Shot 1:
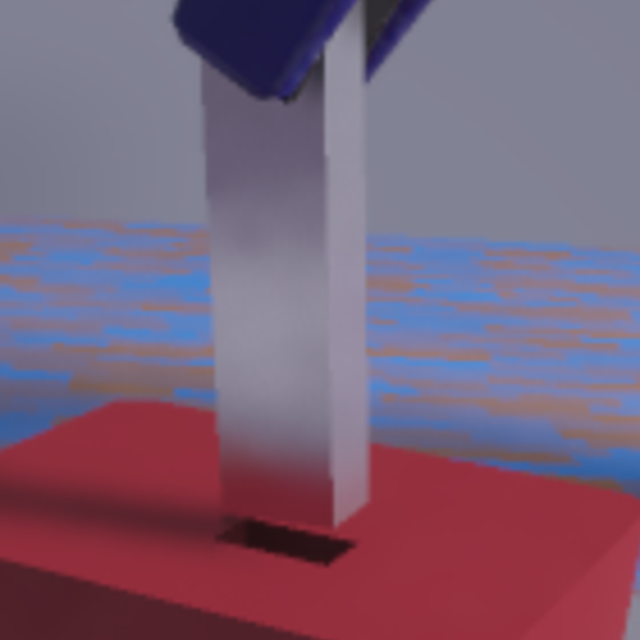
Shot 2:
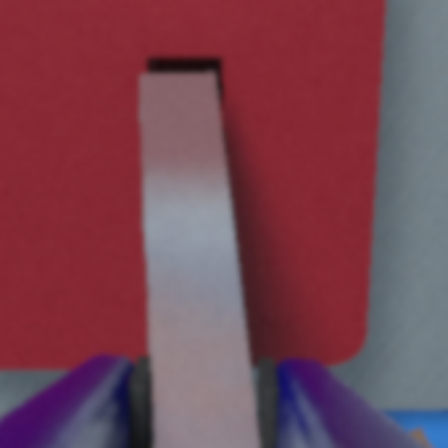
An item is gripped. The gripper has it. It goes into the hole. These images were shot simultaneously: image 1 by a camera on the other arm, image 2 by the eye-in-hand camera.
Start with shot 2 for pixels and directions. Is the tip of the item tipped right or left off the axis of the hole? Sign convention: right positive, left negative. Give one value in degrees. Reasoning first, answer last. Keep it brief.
Tip at (177, 120)
50 mm back along its center line: (194, 337)
If it were straight, that would be at (163, 310)
The difference has a component of 33.1 px right
At about 7.41 px/mm, that's 33.1 / 7.41 = 4.5 mm
Its back end leans asin(4.5 / 50) = 5° that way, so its tip points left
Final answer: -5

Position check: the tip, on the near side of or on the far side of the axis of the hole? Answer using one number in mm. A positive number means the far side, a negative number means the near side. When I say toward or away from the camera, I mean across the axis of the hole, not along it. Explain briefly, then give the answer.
Shot 2: tip at (177, 120), hole at (186, 106)
Shot 1: tip at (295, 507), hole at (285, 541)
Let g be the gap along the axis, d the offset away from shot 2's camera, and s the offset to the right in shot 2
s ≈ -1.4 mm
In shot 2 it looks 2.3 mm out along the axis: 0.49 g + 0.87 d + 0.01 s = 2.3
In shot 1 it looks 5.2 mm out along the axis: 0.94 g + 0.16 d - 0.29 s = 5.2
Solving: g = 5.1 mm, d = -0.2 mm
Final answer: -0.2

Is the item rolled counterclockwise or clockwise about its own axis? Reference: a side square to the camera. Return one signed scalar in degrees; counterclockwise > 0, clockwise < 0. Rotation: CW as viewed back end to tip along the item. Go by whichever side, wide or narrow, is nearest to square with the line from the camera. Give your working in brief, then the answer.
Across its tip, its midline runs from (140, 121) to (213, 119)
Square to the camera, that would run from (140, 123) to (213, 117)
So it's rolled about 4° clockwise
Final answer: -4

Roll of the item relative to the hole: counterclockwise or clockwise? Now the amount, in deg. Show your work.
Across its tip, its midline runs from (140, 121) to (213, 119)
Matched to the hole, that would run from (140, 122) to (213, 118)
So it's rolled about 2° clockwise
Final answer: clockwise, 2°

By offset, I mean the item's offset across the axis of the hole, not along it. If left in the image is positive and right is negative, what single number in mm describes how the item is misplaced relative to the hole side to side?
+1.4 mm

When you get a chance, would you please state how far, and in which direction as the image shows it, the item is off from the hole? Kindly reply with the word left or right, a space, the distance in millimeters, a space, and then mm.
left 1.4 mm

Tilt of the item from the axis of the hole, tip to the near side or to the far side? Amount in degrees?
near side, 5°

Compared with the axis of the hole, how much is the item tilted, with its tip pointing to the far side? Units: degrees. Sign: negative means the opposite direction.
-5
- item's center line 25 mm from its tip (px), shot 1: (290, 343)
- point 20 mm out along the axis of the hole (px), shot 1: (299, 412)
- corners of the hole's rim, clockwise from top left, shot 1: (211, 539), (247, 517), (359, 543), (327, 566)
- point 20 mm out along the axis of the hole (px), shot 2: (182, 170)
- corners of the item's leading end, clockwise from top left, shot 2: (138, 74), (214, 72), (212, 163), (141, 165)
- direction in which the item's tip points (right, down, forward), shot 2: [-0.08, -0.69, 0.72]
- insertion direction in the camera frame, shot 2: [0.00, -0.61, 0.79]
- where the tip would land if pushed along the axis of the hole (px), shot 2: (178, 105)
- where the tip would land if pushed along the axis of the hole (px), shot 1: (291, 539)
